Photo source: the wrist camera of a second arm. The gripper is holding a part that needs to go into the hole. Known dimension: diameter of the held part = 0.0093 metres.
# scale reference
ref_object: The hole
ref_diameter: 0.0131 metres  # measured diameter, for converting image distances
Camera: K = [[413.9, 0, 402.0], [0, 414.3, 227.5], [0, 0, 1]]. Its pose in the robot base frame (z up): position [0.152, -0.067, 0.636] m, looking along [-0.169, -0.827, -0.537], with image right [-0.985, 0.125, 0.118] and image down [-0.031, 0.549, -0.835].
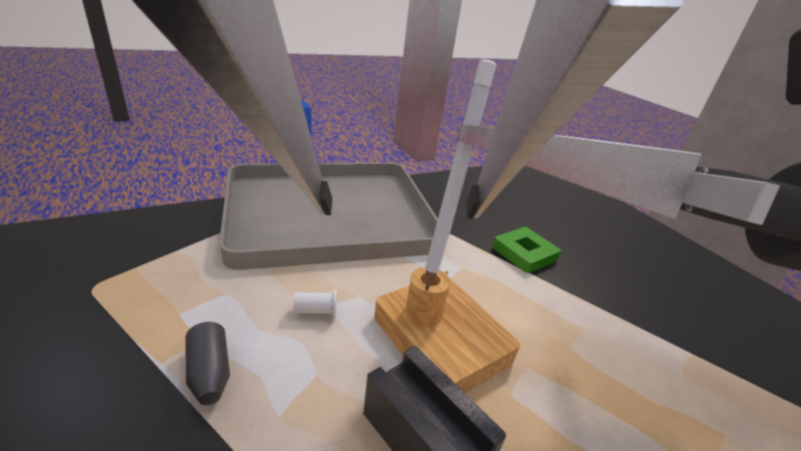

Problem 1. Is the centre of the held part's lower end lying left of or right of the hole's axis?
Left

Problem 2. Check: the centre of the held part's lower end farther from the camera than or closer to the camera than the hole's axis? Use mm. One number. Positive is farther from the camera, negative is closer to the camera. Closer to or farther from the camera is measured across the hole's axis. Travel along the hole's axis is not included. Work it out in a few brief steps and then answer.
Bottom at (426, 291), hole at (430, 279)
Gap along the axis ≈ 0.3 mm
Pushed straight in, it lands at (426, 291)
Its miss has a component of 12.8 px closer to the camera
Scale that way ≈ 1.02 px/mm
Offset = 12.8 / 1.02 = 12.5 mm
=> -12.5

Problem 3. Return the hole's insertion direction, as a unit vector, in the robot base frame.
[0.00, 0.00, -1.00]

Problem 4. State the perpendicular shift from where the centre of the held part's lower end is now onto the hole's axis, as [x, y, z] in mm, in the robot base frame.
[-4.9, -11.6, 0.0]

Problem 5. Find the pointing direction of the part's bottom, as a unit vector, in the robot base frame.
[0.16, 0.30, -0.94]

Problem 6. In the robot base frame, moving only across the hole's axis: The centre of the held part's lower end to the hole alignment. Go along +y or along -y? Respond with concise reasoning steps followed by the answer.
Move right ≈ 1.2 mm, along [-0.95, 0.30, 0.00]
Move farther from the camera ≈ 12.6 mm, along [-0.30, -0.95, 0.00]
y: 1.2 × 0.3 + 12.6 × -0.95 = -11.6 mm
=> -y

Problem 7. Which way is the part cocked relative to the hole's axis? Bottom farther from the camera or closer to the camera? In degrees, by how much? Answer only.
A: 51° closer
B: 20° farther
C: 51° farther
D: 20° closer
D

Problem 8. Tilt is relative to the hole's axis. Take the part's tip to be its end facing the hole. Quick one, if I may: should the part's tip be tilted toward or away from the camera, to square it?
Away

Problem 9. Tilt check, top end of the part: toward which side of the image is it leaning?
Right

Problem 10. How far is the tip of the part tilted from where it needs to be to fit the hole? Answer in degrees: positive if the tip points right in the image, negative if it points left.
-4°
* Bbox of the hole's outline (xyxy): [420, 272, 440, 286]
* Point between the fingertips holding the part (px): (459, 132)
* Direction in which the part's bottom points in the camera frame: [-0.23, 0.94, 0.23]
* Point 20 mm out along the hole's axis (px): (435, 254)
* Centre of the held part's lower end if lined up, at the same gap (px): (430, 278)
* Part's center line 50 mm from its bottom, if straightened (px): (439, 223)
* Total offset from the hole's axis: 12.6 mm
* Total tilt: 20°
